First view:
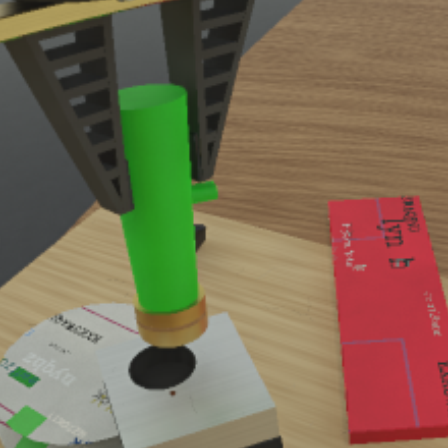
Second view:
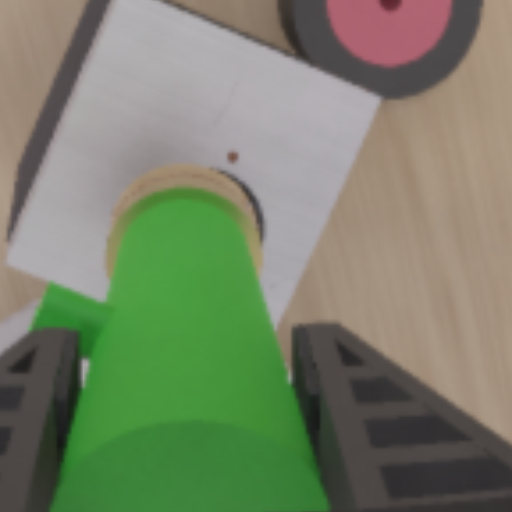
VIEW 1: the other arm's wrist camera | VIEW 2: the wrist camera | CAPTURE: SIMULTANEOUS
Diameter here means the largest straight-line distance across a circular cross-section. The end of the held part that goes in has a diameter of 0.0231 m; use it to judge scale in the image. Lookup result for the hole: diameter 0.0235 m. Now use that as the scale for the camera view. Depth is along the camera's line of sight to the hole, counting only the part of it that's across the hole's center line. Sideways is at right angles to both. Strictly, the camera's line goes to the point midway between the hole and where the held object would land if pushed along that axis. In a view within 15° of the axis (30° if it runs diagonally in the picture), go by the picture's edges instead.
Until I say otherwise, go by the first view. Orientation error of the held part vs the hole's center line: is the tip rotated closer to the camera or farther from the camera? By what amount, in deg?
8 degrees closer
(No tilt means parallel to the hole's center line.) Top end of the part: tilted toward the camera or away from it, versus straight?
Away
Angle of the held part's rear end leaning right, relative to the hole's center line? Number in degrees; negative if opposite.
+3
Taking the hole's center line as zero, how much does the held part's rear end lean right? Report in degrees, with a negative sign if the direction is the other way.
+3
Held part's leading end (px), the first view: [173, 328]
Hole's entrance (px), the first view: [162, 365]
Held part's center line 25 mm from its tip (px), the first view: [163, 260]
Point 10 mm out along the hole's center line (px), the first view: [156, 343]
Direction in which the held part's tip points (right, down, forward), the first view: [0.03, 0.86, 0.51]
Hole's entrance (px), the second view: [198, 232]
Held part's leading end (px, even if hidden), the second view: [183, 231]
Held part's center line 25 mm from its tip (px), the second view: [184, 298]
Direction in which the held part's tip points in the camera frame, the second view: [0.01, -0.19, 0.98]
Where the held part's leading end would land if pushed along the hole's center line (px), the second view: [171, 206]
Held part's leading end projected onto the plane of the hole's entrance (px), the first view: [181, 365]
